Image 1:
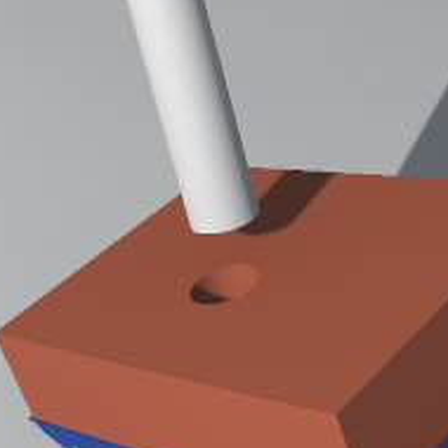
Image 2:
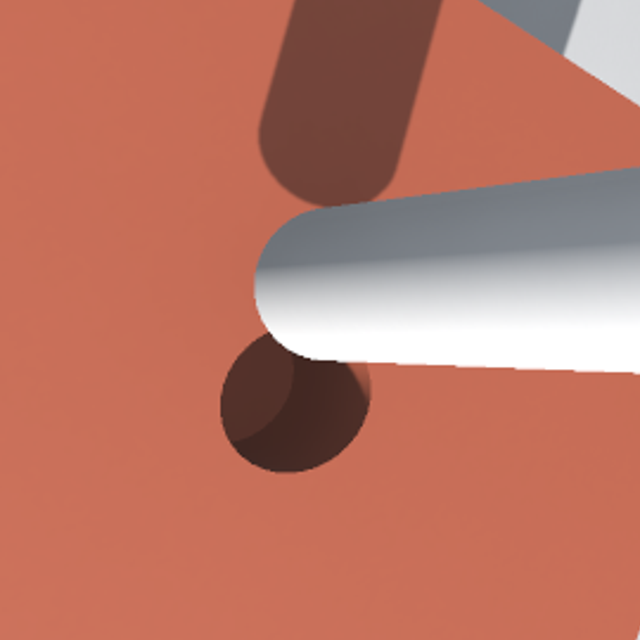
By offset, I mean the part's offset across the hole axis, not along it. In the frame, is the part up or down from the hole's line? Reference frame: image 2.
It's up from the line in the frame.

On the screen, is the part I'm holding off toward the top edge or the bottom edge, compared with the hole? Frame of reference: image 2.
top

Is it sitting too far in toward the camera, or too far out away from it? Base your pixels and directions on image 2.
Too far in toward the camera

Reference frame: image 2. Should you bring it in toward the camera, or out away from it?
Out away from it

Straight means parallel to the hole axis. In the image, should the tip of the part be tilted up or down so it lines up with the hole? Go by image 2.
up

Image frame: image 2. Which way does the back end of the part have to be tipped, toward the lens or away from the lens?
Toward the lens

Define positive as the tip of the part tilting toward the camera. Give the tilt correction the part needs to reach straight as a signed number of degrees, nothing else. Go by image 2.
-2
